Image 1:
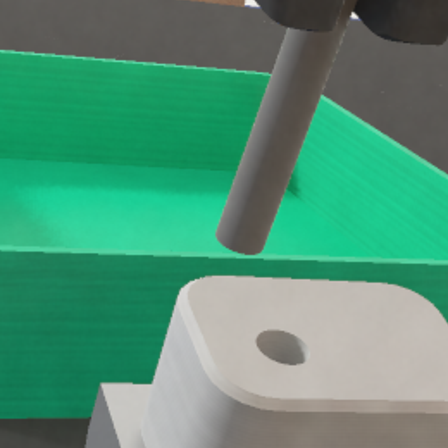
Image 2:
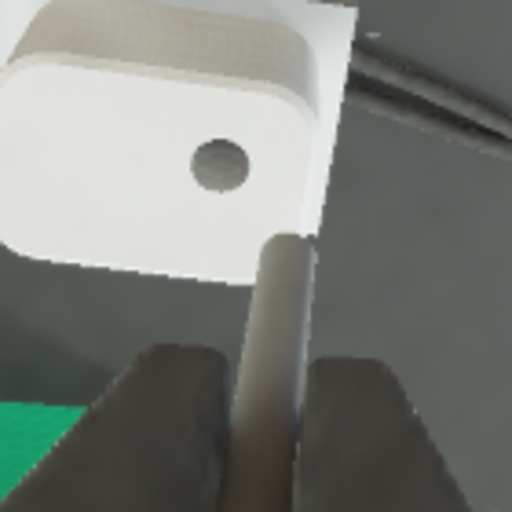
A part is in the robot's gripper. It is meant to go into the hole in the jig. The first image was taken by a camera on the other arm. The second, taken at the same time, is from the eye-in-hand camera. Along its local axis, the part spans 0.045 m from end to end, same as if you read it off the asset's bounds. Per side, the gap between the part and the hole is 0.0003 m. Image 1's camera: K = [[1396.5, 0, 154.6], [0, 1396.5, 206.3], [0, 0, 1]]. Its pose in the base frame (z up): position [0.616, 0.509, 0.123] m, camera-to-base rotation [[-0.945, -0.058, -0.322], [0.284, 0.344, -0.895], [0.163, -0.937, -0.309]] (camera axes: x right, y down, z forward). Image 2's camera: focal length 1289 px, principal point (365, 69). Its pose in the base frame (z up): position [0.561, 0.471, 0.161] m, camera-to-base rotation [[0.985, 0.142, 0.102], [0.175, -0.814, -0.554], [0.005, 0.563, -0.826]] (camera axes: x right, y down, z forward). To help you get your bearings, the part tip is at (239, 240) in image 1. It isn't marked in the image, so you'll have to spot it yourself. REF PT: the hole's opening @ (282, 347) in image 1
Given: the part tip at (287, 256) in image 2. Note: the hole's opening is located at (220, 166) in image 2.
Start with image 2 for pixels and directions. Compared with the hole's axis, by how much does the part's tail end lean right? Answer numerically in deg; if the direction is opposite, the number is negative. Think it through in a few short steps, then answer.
Tip at (287, 256)
30 mm back along its center line: (255, 501)
If it were straight, that would be at (282, 499)
The difference has a component of 27.1 px left
At about 16.39 px/mm, that's 27.1 / 16.39 = 1.7 mm
Its tail end leans asin(1.7 / 30) = 3° that way, so its tip points right
So: -3
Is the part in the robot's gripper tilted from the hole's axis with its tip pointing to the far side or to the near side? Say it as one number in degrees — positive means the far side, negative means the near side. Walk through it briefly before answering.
Tip at (287, 256)
30 mm back along its center line: (255, 501)
If it were straight, that would be at (282, 499)
The difference has a component of 4.3 px to the far side
At about 13.35 px/mm, that's 4.3 / 13.35 = 0.3 mm
Its tail end leans asin(0.3 / 30) = 1° that way, so its tip points to the near side
So: -1
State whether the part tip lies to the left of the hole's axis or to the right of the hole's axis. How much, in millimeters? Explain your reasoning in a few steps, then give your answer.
Tip at (287, 256), hole at (220, 166)
Gap along the axis ≈ 10.3 mm
Pushed straight in, it lands at (289, 200)
Its miss has a component of 71.3 px right
Scale that way ≈ 11.19 px/mm
Offset = 71.3 / 11.19 = 6.4 mm
So: 6.4 mm right
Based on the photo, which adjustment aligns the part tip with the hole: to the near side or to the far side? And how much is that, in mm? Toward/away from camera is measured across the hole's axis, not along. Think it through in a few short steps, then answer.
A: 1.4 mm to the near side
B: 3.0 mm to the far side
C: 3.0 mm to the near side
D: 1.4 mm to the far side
Image 2: tip at (287, 256), hole at (220, 166)
Image 1: tip at (239, 240), hole at (282, 347)
Let g be the gap along the axis, d the offset away from image 2's camera, and s the offset to the right in image 2
s ≈ 6.4 mm
In image 2 it looks 6.7 mm out along the axis: 0.43 g + 0.9 d - 0.06 s = 6.7
In image 1 it looks 7.8 mm out along the axis: 0.82 g + 0.47 d - 0.31 s = 7.8
Solving: g = 10.2 mm, d = 3.0 mm
So: C
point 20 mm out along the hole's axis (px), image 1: (344, 169)
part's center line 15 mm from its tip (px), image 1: (291, 97)
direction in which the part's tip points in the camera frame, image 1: [-0.27, 0.84, 0.48]
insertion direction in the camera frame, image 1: [-0.22, 0.83, 0.51]
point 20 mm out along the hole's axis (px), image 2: (204, 281)
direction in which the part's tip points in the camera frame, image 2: [0.01, -0.36, 0.93]
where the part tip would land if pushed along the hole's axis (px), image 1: (211, 328)
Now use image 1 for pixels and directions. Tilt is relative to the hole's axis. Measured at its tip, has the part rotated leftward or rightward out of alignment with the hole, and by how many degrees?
Leftward, 2°
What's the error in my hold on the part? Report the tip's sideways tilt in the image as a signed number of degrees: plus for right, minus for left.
-2°
